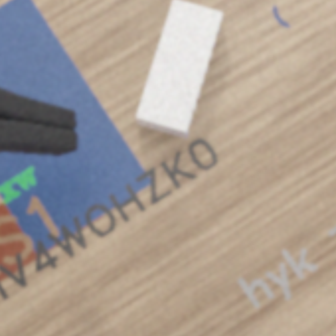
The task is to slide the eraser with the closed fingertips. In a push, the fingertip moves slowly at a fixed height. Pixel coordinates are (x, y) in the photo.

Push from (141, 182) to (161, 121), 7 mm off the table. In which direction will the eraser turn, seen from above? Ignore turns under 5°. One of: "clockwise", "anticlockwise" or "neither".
neither

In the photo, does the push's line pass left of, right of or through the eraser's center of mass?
Through it

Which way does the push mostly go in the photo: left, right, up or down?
up
